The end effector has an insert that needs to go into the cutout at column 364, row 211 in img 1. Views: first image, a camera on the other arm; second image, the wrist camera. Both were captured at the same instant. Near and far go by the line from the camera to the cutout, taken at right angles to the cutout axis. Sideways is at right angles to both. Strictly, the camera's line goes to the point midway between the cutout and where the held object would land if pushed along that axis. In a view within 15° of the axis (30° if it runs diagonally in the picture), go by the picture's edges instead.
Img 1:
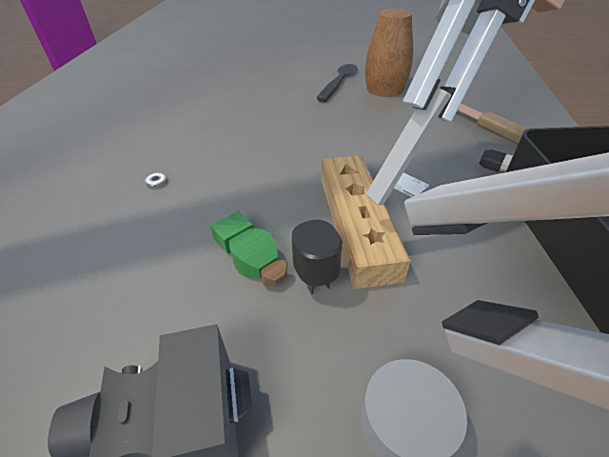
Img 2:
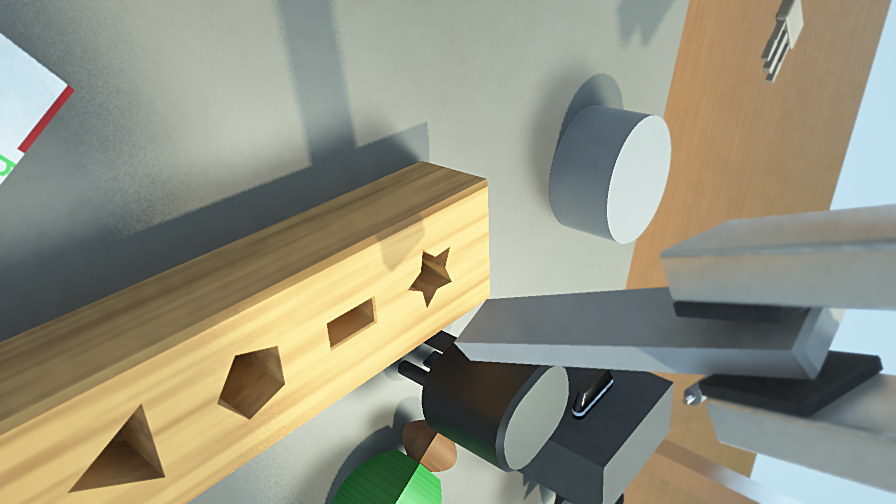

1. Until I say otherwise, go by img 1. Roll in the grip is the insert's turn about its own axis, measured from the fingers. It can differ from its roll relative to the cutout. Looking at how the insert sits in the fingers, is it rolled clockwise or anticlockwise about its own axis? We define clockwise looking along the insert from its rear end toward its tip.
anticlockwise
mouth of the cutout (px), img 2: [352, 322]
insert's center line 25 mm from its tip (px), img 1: [392, 169]
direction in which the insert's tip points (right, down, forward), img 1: [-0.42, 0.79, 0.45]
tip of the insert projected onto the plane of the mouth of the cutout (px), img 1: [369, 225]
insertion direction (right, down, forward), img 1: [0.01, 0.71, 0.70]
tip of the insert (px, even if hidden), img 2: [476, 329]
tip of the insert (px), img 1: [373, 200]
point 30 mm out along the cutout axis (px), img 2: [450, 372]
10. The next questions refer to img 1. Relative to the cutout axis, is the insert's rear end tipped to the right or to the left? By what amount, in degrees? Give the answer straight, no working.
right, 22°
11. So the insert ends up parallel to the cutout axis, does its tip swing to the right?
yes
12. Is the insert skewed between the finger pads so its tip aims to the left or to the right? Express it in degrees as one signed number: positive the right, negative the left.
0
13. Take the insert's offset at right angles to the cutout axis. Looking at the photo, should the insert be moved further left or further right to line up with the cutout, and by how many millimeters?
Further left, 5 mm
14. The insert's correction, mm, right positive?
-5 mm
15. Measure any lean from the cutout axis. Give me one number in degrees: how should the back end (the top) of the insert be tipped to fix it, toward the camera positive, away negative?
+20°
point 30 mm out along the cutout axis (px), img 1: [369, 180]
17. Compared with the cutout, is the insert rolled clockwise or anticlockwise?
anticlockwise
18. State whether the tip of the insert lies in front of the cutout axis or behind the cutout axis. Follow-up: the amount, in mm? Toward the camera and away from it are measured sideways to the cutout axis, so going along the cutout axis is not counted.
in front, 15 mm
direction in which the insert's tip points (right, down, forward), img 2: [-0.53, 0.09, 0.84]
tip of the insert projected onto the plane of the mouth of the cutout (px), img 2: [400, 295]
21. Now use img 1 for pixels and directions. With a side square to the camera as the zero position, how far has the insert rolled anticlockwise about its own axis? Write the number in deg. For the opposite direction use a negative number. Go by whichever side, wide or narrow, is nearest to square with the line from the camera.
-34
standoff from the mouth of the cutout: 24 mm
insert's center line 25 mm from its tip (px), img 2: [547, 329]
